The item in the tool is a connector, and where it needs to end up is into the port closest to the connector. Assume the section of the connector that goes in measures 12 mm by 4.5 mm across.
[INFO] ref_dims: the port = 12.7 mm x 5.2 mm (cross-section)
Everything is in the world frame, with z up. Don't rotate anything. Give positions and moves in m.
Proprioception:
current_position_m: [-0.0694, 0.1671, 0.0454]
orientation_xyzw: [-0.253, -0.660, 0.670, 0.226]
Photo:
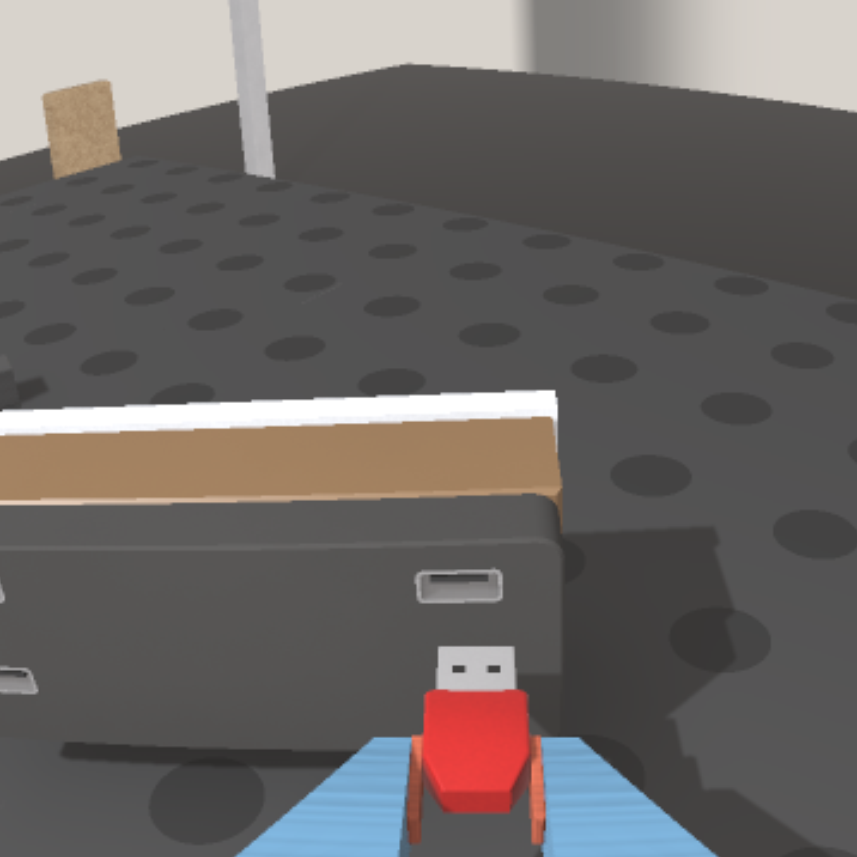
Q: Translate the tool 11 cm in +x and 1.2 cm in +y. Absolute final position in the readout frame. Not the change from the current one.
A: [0.0406, 0.1791, 0.0454]
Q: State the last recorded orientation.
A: [-0.253, -0.660, 0.670, 0.226]
